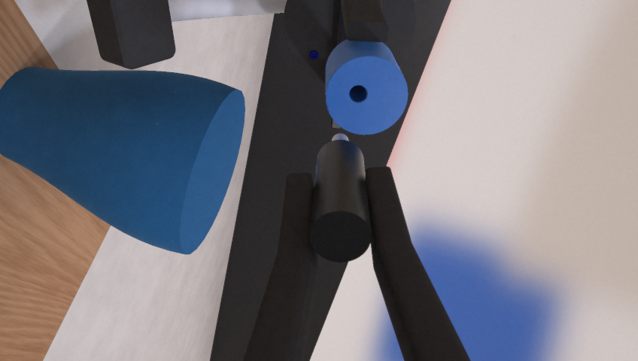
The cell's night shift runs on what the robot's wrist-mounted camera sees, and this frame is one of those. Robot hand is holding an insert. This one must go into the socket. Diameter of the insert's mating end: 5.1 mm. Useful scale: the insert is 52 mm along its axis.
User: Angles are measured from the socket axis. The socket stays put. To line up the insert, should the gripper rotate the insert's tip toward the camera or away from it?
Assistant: Rotate the tip 3° toward the camera.

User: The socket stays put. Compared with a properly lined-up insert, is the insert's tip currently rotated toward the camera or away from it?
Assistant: The tip is rotated 3° away from the camera.

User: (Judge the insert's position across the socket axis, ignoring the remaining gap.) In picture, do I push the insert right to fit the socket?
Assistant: Yes

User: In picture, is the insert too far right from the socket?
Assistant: No

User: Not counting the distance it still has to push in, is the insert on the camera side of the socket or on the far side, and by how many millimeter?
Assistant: On the far side, 10.2 mm.
